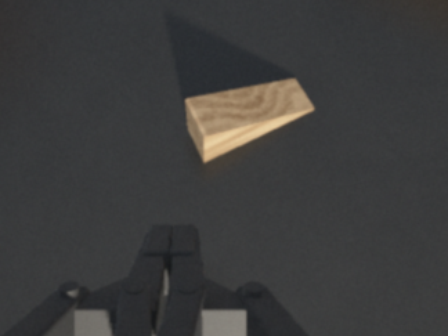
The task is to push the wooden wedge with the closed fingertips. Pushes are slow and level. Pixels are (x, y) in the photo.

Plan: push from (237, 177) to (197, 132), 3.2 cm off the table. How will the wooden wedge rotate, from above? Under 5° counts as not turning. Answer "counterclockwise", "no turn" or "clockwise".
clockwise
